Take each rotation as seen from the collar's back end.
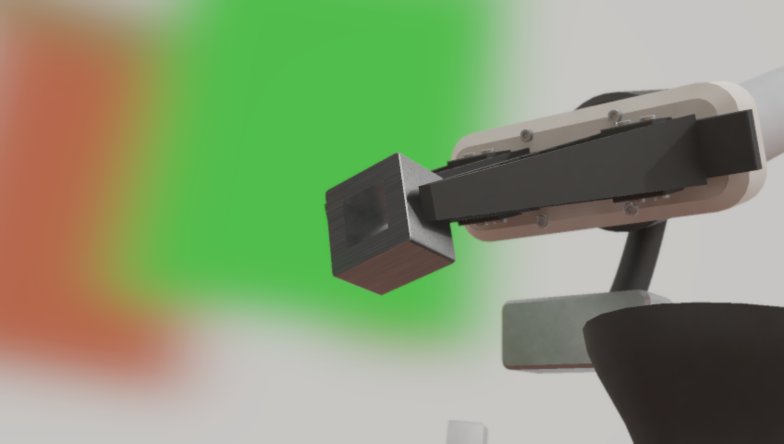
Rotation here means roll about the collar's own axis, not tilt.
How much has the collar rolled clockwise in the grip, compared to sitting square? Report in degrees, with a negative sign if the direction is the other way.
16
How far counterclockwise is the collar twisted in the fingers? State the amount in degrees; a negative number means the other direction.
-16
